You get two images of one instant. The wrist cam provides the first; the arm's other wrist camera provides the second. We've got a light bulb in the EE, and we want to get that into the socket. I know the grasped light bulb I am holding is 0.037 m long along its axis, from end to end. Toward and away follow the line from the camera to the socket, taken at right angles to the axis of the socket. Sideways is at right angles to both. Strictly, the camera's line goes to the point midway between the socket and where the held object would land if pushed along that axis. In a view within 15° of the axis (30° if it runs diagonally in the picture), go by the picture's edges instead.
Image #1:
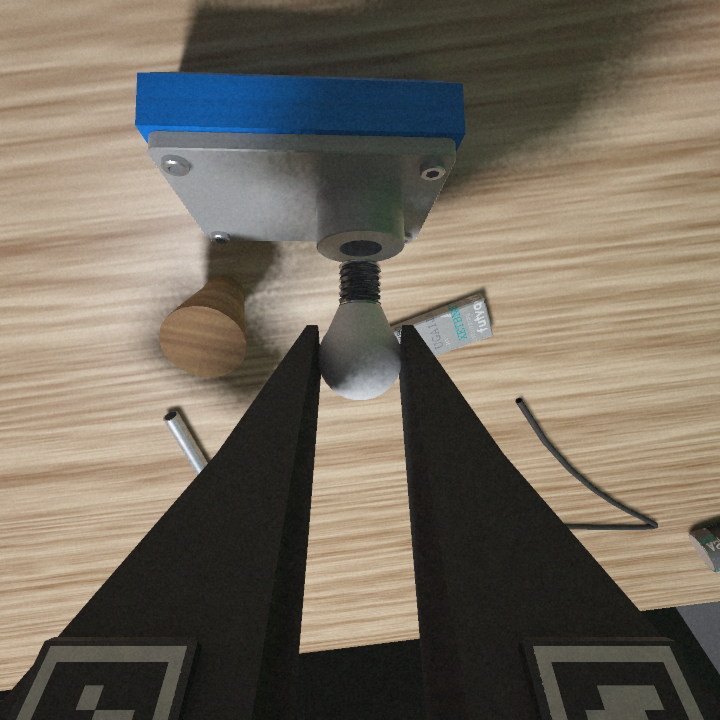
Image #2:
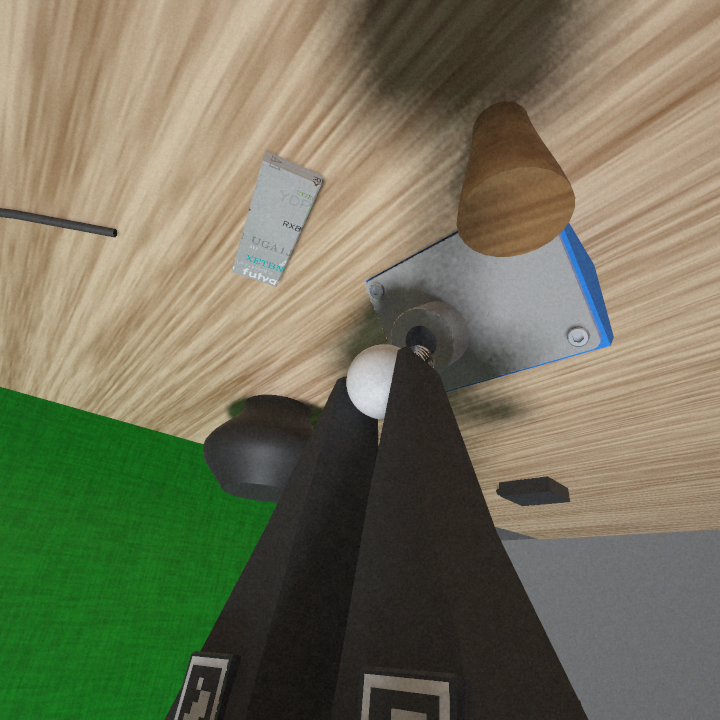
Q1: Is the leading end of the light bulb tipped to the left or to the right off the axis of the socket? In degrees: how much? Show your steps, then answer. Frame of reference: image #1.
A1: Leading end at (359, 265)
30 mm back along its center line: (359, 372)
If it were straight, that would be at (362, 372)
The difference has a component of 2.8 px to the left
At about 3.7 px/mm, that's 2.8 / 3.7 = 0.8 mm
Its tail end leans asin(0.8 / 30) = 2° that way, so its leading end points to the right
Final answer: Right, 2°

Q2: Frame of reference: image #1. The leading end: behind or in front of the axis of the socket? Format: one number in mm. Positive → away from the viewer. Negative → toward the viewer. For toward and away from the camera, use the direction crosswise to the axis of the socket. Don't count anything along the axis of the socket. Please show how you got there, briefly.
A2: Image #1: leading end at (359, 265), socket at (360, 248)
Image #2: leading end at (419, 360), socket at (420, 342)
Let g be the gap along the axis, d the offset away from image #1's camera, and s the offset to the right in image #1
s ≈ -0.3 mm
In image #1 it looks 4.5 mm out along the axis: 0.93 g + 0.37 d = 4.5
In image #2 it looks 5.7 mm across the axis (down is positive): -1.0 d - 0.01 s = 5.7
Solving: g = 7.1 mm, d = -5.7 mm
Final answer: -5.7

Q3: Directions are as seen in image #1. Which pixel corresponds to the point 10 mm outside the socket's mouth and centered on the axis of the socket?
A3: (361, 281)

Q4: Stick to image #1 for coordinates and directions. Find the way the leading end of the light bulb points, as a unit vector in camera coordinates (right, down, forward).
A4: [0.00, -0.99, 0.11]

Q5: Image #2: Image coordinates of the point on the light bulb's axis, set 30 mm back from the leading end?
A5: (377, 385)

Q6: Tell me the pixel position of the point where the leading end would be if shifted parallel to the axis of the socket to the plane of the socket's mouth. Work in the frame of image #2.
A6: (428, 355)

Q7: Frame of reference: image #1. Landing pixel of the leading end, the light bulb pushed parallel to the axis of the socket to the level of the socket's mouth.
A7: (359, 241)
